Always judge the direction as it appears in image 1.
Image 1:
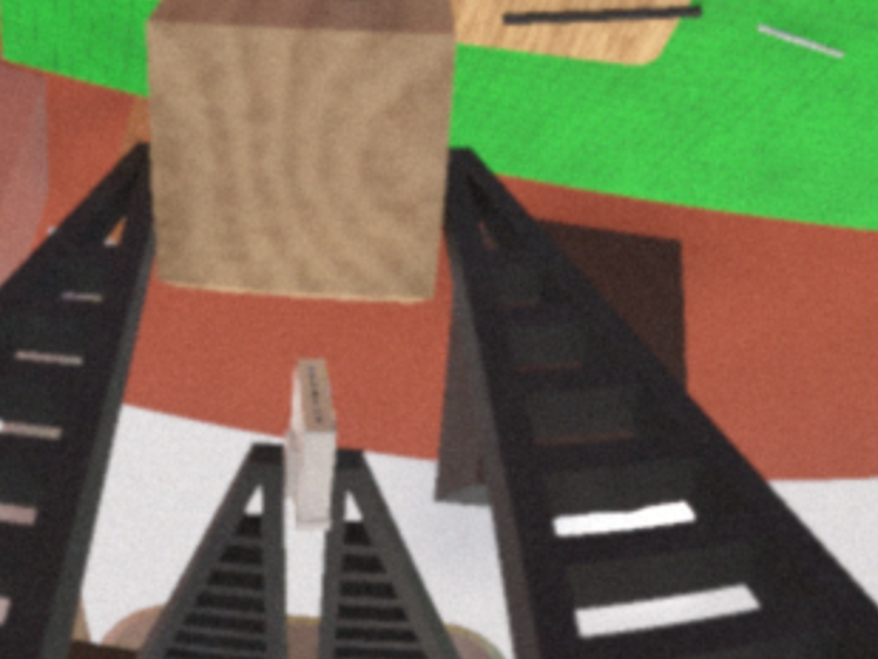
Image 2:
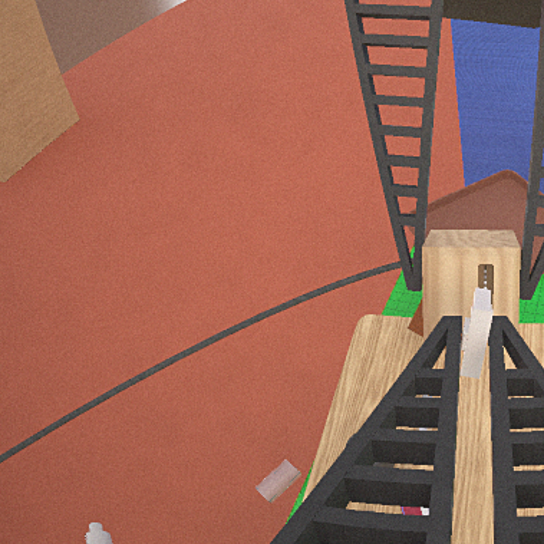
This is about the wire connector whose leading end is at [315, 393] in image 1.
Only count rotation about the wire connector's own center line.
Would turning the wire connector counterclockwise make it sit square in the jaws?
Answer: no

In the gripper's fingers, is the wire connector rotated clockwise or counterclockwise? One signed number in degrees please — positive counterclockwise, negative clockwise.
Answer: +9.9

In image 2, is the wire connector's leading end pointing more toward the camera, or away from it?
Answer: away
